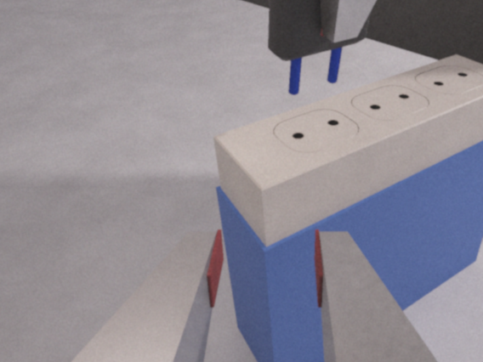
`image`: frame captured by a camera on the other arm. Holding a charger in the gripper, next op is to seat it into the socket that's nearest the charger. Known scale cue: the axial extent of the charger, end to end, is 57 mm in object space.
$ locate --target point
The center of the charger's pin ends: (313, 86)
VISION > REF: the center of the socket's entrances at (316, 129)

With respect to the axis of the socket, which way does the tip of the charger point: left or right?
left
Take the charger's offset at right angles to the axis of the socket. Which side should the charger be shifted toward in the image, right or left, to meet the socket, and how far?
Right, 1 mm
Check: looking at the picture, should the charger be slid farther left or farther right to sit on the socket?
Farther right
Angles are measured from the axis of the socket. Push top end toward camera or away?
away
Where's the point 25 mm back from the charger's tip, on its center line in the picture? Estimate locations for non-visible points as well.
(319, 32)
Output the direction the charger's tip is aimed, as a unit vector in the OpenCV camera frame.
[-0.06, 0.77, 0.64]
